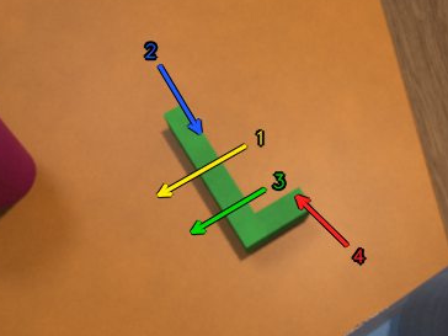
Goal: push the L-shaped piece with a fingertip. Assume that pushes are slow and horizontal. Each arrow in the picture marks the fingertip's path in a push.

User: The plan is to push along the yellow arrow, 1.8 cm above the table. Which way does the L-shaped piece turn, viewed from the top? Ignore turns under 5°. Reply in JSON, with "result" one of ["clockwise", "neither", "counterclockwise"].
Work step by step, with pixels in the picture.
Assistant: The push goes from [244, 146] to [159, 194].
In the picture, it goes mostly left.
The center of mass is at [230, 185].
The push's line passes above the center of mass.
Pushing left, above the center of mass, turns it counterclockwise.
Answer: {"result": "counterclockwise"}
